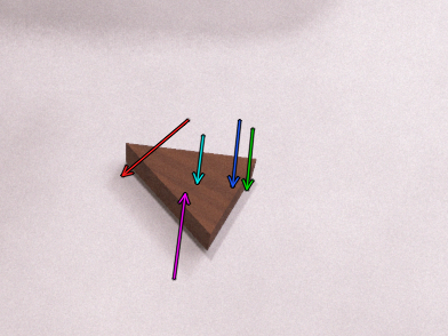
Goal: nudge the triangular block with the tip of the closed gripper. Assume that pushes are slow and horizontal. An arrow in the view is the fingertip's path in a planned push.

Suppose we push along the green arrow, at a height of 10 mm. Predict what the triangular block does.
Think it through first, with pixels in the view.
The push goes from (252, 129) to (246, 189).
In the view, it goes mostly down.
The center of mass is at (195, 186).
The push's line passes right of the center of mass.
Pushing down, right of the center of mass, turns it clockwise.
Answer: It slides, and turns clockwise by about 25° (seen from above).
